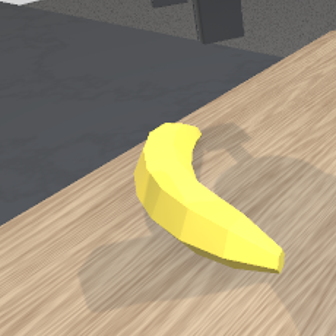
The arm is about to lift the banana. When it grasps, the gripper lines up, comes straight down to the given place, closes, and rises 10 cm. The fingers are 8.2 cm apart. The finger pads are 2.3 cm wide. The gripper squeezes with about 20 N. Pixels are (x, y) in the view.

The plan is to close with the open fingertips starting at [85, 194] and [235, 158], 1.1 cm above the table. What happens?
It's held firmly, and lifts cleanly.
